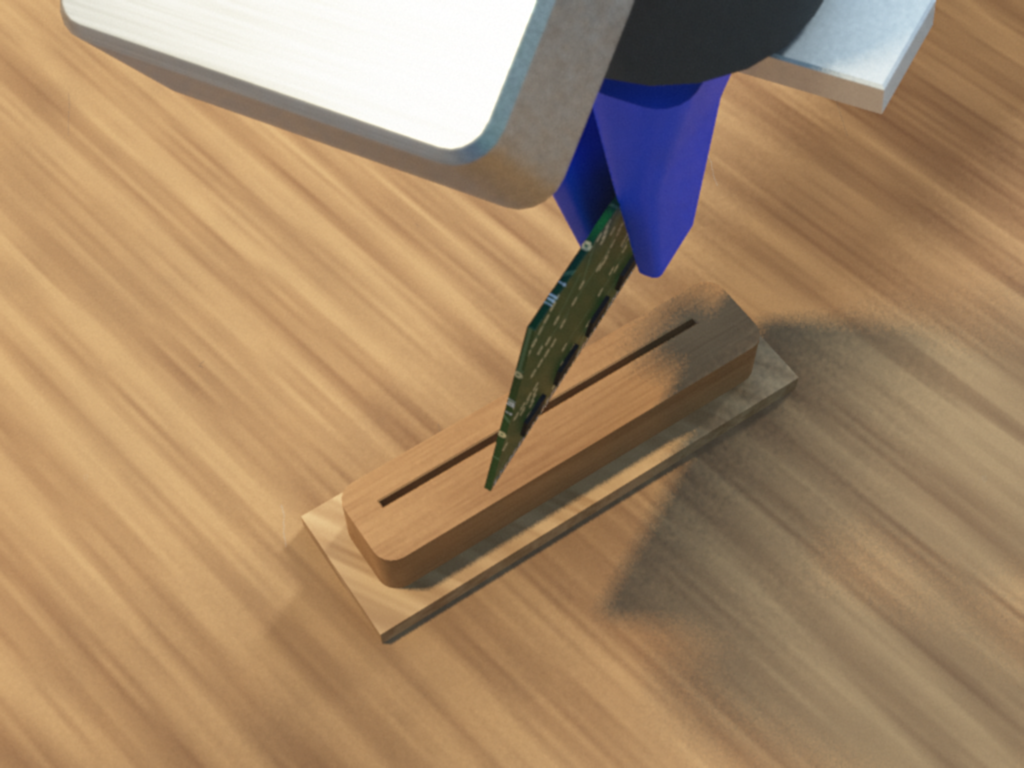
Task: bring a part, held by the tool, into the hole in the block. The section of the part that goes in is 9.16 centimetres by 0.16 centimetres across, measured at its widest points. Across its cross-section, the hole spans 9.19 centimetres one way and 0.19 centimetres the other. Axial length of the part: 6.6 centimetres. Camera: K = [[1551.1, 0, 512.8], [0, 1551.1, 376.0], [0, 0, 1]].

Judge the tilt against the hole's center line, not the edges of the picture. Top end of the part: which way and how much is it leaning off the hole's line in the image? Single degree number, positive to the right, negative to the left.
8°

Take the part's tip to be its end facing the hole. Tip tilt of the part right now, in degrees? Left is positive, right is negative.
+8°

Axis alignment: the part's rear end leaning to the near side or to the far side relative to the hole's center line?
near side

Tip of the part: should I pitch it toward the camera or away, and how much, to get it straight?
Toward, 3°

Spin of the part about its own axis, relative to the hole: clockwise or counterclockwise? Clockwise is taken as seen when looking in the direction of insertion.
counterclockwise

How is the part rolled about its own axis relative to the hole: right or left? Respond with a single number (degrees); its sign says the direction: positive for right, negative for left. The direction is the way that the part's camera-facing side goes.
+27

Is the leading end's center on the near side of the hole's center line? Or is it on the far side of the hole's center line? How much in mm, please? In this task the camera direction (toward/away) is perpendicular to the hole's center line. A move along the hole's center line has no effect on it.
near side, 2.1 mm

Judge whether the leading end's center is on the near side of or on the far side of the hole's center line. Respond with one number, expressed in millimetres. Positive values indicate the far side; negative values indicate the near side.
-2.1

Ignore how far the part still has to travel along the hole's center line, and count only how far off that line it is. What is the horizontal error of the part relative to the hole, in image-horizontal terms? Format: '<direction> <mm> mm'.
right 10.2 mm

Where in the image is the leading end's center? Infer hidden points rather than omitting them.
(590, 330)

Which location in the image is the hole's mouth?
(543, 408)

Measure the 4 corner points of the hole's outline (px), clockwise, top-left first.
(385, 496), (685, 321), (690, 326), (390, 502)

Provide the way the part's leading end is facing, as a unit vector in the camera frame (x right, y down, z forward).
[-0.13, 0.48, 0.87]

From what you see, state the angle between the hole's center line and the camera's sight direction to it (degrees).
31 degrees

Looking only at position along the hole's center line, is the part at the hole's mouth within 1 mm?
no

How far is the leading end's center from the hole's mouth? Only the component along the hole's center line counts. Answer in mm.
38.1 mm

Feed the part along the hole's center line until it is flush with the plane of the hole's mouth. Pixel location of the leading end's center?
(585, 417)

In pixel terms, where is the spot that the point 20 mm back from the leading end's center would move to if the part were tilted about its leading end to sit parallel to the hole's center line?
(594, 276)

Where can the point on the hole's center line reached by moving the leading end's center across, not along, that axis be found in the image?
(545, 320)
